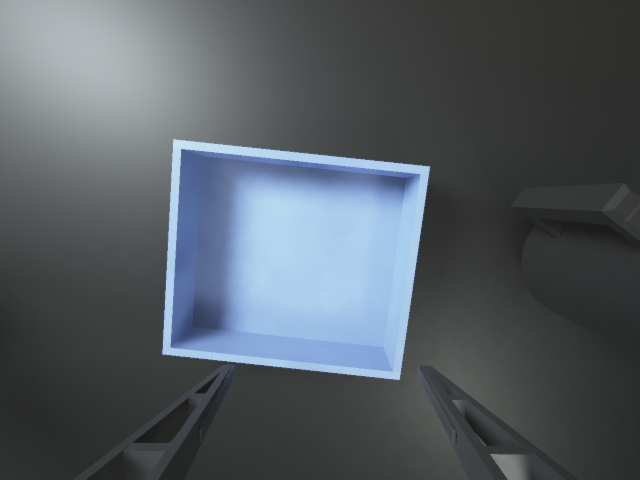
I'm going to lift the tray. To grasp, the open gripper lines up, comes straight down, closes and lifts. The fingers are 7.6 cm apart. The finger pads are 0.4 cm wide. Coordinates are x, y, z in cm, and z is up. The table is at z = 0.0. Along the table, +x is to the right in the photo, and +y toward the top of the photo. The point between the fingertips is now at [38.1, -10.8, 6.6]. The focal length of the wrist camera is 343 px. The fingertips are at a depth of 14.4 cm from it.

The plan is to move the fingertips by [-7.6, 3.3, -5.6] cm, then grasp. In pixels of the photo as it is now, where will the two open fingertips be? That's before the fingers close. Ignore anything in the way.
[128, 266] and [260, 266]

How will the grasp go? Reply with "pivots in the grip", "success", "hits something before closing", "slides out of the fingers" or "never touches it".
success

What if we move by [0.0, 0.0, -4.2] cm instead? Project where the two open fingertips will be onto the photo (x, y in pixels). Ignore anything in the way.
[256, 330] and [396, 331]

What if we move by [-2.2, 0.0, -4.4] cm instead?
[217, 329] and [356, 330]
